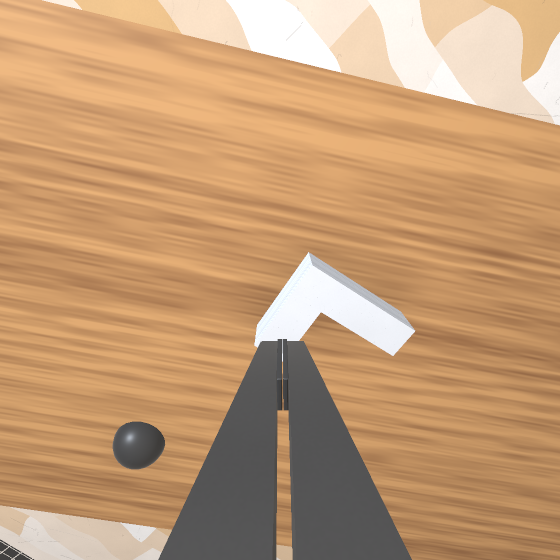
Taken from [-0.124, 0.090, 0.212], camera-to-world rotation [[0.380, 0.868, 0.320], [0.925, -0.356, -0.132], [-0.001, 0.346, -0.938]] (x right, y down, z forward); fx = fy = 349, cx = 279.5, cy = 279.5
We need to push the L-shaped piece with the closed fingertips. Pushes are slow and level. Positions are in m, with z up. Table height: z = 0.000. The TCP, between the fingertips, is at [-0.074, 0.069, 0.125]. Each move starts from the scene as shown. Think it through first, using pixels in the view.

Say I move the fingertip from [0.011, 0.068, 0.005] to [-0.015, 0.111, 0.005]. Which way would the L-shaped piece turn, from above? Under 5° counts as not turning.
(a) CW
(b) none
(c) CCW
Center of mass: [327, 309]
Path: [326, 357] to [374, 304]
Looking along the push, its line passes 0.026 m right of the center of mass.
Pushing on the right turns it counterclockwise.
Answer: c

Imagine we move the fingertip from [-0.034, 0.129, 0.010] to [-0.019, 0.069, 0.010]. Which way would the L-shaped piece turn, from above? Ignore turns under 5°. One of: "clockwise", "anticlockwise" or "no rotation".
Center of mass: [327, 309]
Path: [395, 271] to [312, 325]
Looking along the push, its line passes 0.005 m left of the center of mass.
Pushing on the left turns it clockwise.
Answer: clockwise

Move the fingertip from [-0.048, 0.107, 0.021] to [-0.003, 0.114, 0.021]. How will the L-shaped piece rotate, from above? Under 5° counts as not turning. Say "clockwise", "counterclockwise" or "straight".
Center of mass: [327, 309]
Path: [358, 268] to [391, 329]
Looking along the push, its line passes 0.028 m left of the center of mass.
Pushing on the left turns it clockwise.
Answer: clockwise
